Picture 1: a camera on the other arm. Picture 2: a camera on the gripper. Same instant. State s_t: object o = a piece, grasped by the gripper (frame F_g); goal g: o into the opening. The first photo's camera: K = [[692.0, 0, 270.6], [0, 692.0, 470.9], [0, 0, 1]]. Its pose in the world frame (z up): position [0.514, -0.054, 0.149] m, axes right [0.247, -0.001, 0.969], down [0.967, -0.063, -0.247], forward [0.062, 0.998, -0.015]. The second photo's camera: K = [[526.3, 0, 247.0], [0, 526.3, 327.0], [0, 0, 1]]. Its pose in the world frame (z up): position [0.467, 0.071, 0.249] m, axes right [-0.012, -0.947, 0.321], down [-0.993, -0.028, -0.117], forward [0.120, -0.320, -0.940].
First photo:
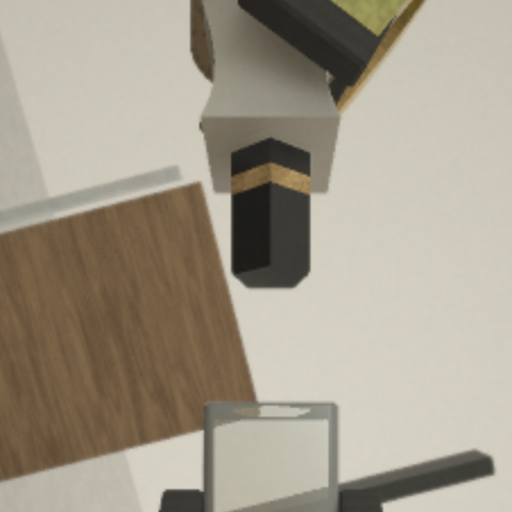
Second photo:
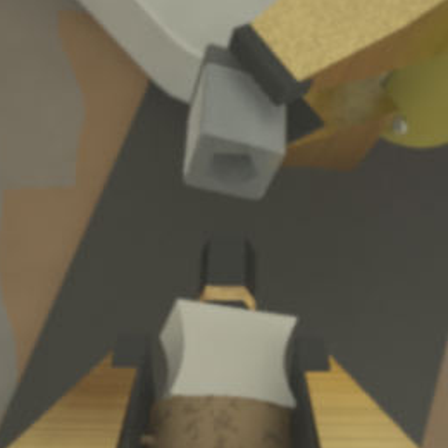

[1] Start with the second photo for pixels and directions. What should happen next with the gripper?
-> It's lined up and straight, so push it straight in.

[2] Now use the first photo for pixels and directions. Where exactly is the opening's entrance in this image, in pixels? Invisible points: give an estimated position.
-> [271, 411]

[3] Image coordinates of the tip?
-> [270, 279]

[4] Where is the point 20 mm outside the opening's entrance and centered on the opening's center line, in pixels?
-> [271, 267]

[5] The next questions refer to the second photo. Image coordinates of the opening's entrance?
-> [232, 169]

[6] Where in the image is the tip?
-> [228, 246]

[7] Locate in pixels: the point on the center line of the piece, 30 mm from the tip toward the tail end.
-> [222, 398]

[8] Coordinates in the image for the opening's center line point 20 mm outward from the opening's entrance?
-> [228, 254]

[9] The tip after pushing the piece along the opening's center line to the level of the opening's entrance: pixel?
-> [232, 169]

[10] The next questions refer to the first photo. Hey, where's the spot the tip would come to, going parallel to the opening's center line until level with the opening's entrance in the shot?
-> [270, 411]
